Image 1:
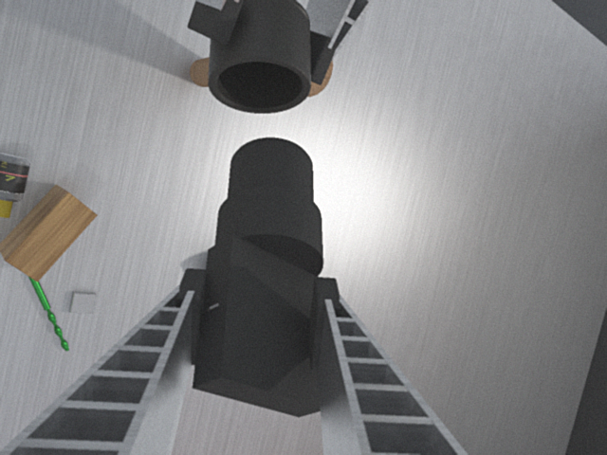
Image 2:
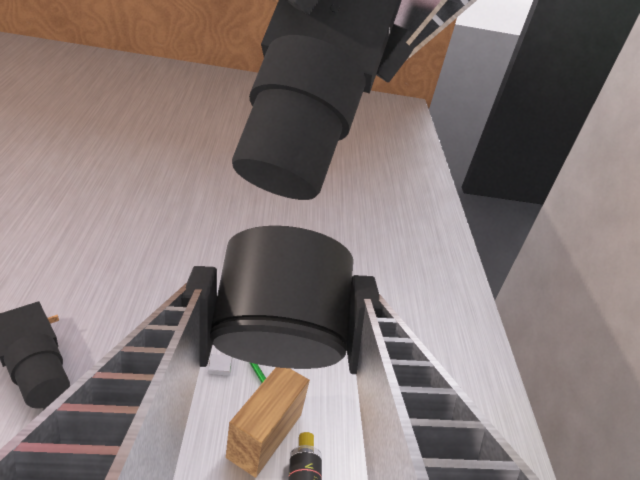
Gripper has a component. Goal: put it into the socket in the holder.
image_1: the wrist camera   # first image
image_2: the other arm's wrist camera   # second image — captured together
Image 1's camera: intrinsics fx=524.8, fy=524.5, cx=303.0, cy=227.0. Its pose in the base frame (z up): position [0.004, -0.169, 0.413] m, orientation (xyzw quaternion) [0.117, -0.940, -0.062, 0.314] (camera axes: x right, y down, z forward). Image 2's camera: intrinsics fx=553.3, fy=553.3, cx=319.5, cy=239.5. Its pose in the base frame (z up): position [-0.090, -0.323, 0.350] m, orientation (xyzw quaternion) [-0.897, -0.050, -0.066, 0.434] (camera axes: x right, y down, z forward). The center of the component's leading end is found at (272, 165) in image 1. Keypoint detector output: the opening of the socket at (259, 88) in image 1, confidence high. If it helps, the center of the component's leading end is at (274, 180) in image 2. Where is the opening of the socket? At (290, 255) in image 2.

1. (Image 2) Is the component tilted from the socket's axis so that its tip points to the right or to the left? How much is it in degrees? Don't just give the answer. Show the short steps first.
Tip at (274, 180)
50 mm back along its center line: (325, 44)
If it were straight, that would be at (294, 60)
The difference has a component of 28.7 px to the right
At about 2.97 px/mm, that's 28.7 / 2.97 = 9.7 mm
Its back end leans asin(9.7 / 50) = 11° that way, so its tip points to the left
Final answer: Left, 11°

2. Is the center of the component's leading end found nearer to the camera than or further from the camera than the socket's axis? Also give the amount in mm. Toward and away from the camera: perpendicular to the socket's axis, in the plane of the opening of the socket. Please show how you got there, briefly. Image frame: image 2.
Image 2: tip at (274, 180), socket at (290, 255)
Image 1: tip at (272, 165), socket at (259, 88)
Let g be the gap along the axis, d the offset away from image 2's camera, and s the offset to the right in image 2
s ≈ -7.8 mm
In image 2 it looks 22.1 mm out along the axis: 0.91 g - 0.42 d - 0.01 s = 22.1
In image 1 it looks 25.5 mm out along the axis: 0.85 g + 0.44 d - 0.3 s = 25.5
Solving: g = 25.6 mm, d = 3.1 mm
Final answer: Further, 3.1 mm

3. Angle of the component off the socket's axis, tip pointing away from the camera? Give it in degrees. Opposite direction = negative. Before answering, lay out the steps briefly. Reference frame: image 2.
Tip at (274, 180)
50 mm back along its center line: (325, 44)
If it were straight, that would be at (294, 60)
The difference has a component of 26.0 px nearer to the camera
At about 2.21 px/mm, that's 26.0 / 2.21 = 11.8 mm
Its back end leans asin(11.8 / 50) = 14° that way, so its tip points further from the camera
Final answer: 14
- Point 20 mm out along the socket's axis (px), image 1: (258, 140)
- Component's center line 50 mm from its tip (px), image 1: (267, 293)
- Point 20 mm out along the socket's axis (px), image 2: (298, 195)
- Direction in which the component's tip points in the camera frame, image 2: [-0.32, 0.92, -0.23]
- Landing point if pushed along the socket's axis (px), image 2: (262, 256)
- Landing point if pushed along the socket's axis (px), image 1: (272, 99)

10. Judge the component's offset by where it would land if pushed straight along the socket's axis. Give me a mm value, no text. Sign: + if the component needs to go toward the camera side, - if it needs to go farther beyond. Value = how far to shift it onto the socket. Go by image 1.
7.0

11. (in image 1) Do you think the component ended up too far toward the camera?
No
